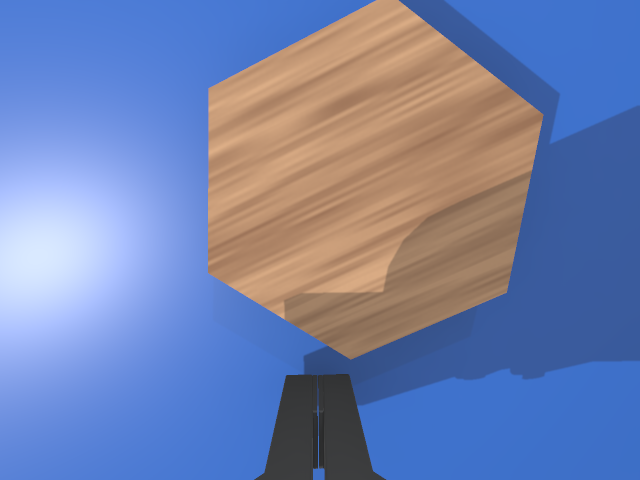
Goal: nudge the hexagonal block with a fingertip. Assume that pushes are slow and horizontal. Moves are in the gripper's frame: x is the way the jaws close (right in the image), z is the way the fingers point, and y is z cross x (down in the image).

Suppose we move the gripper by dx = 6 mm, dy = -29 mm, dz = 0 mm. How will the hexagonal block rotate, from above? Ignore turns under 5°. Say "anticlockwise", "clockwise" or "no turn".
no turn

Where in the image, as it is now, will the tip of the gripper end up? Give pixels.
(341, 296)

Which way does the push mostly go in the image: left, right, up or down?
up

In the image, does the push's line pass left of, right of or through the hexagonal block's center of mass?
Through it
